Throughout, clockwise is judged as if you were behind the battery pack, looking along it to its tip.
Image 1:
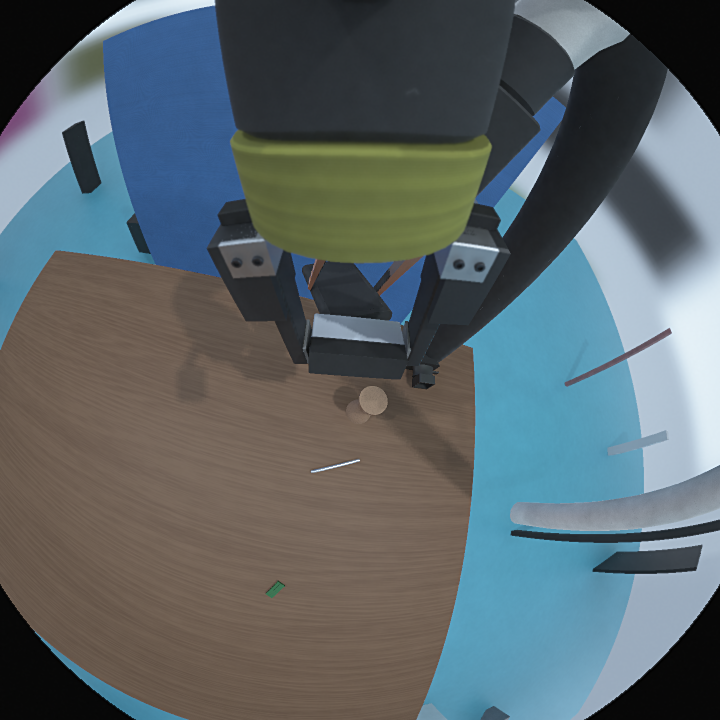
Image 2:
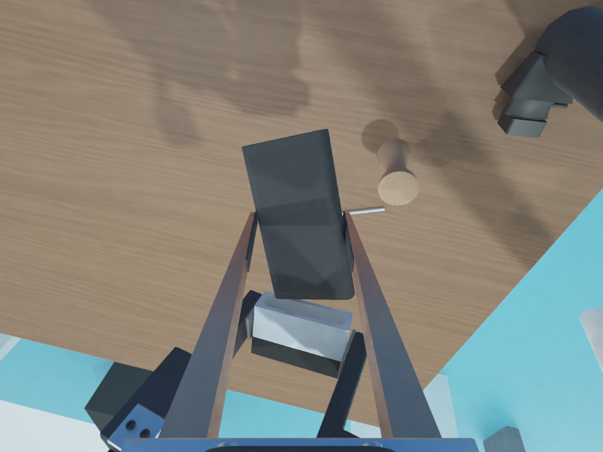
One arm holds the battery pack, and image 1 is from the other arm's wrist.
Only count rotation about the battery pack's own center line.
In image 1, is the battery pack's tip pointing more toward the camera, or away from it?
toward
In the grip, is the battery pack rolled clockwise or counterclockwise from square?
clockwise
